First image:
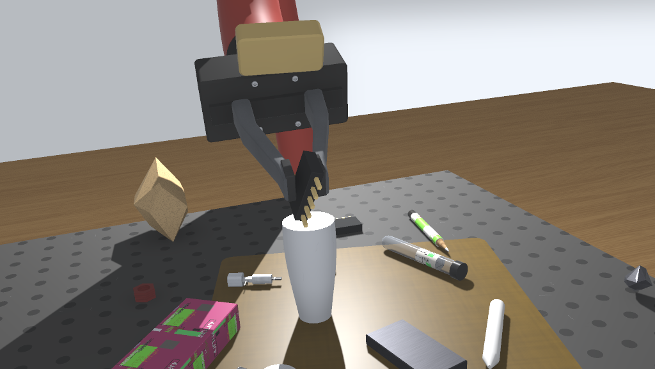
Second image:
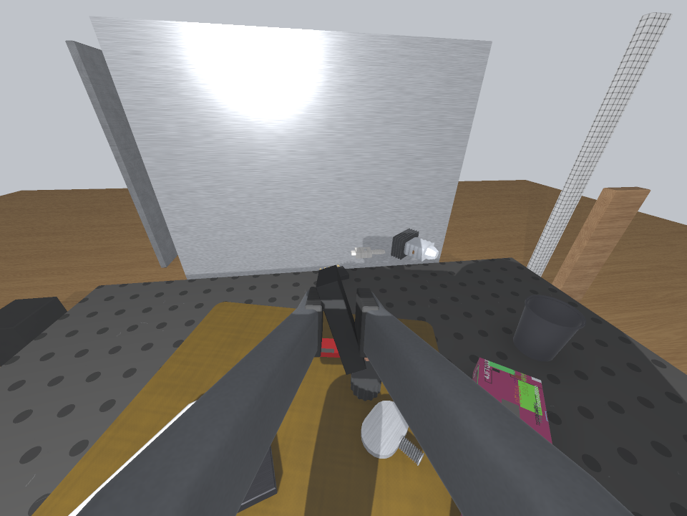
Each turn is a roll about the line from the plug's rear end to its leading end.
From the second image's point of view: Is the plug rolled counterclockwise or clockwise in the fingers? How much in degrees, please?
20 degrees counterclockwise

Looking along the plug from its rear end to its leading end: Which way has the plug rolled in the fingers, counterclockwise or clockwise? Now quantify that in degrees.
20 degrees counterclockwise

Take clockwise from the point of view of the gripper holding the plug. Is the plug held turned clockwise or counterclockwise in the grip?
counterclockwise

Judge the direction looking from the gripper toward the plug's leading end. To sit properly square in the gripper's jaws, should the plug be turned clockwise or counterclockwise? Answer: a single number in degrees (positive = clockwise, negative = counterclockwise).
20
